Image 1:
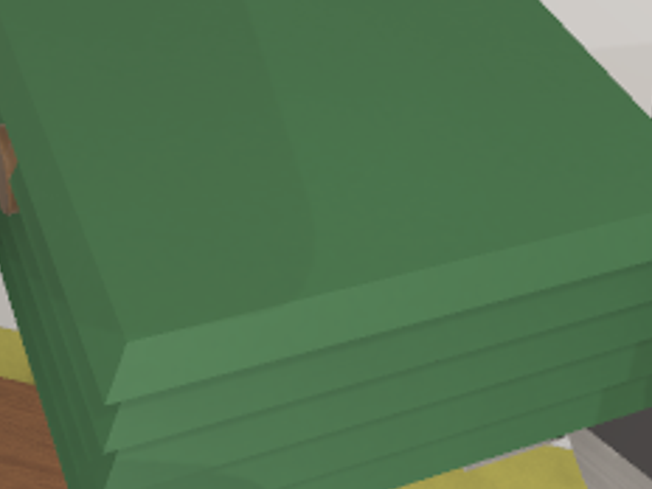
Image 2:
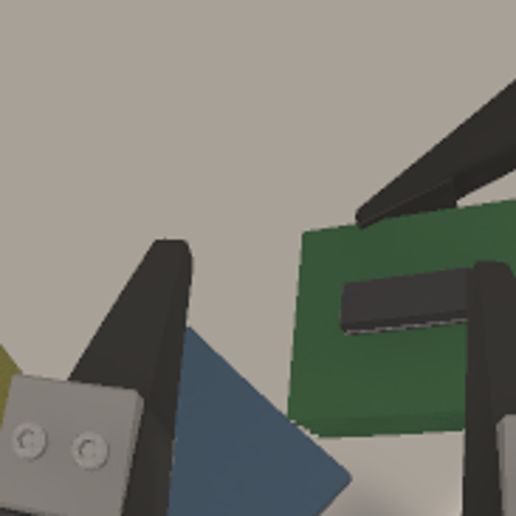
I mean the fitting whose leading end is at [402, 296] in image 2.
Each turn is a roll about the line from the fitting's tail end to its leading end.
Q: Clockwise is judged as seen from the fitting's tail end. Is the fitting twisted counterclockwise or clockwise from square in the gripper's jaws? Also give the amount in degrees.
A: 23° counterclockwise
